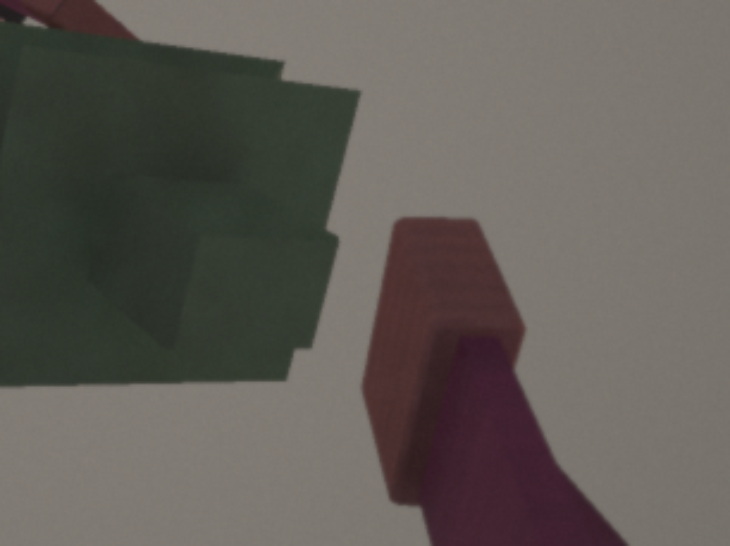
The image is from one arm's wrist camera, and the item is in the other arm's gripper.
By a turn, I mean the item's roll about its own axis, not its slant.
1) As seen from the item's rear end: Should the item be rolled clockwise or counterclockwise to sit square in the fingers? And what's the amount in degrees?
Counterclockwise, 28°
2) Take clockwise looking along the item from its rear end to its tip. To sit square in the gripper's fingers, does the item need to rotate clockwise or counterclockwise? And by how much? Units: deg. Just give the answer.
Counterclockwise, 28°
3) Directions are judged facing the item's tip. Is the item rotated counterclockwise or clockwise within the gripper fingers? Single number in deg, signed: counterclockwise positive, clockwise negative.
28
